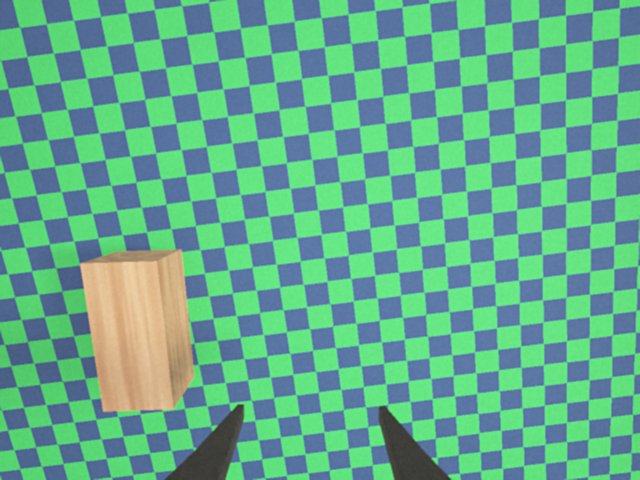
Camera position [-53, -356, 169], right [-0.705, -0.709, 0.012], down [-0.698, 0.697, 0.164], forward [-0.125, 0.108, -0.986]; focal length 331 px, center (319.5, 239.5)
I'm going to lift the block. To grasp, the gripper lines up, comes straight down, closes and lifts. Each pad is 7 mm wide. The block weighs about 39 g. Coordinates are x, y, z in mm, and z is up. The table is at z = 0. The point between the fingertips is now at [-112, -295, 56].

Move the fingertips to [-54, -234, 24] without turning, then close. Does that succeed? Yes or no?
Yes
